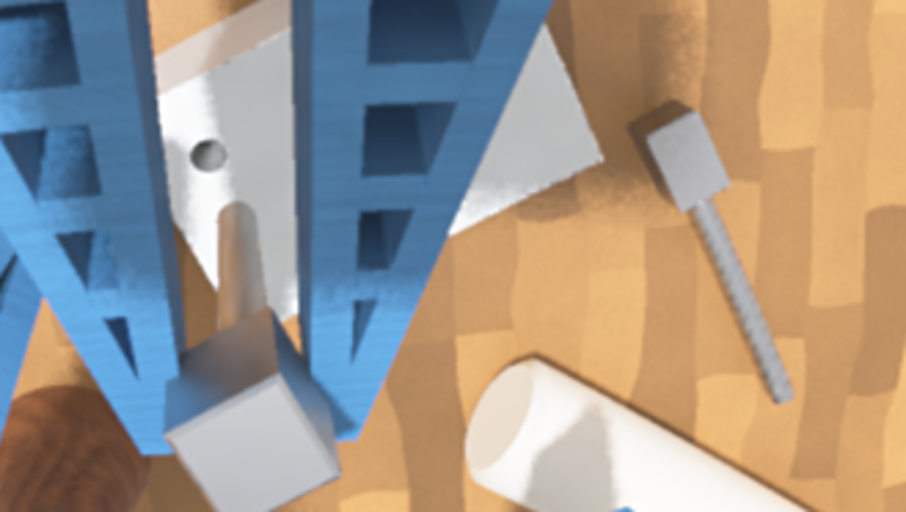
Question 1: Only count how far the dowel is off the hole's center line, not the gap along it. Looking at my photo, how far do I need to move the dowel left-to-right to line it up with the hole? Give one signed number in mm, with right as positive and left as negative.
-1.3 mm

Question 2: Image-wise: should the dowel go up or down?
Up

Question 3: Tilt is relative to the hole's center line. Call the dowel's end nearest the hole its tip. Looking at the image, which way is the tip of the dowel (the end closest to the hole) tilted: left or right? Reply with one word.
right

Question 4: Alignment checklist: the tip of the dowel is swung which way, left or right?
right
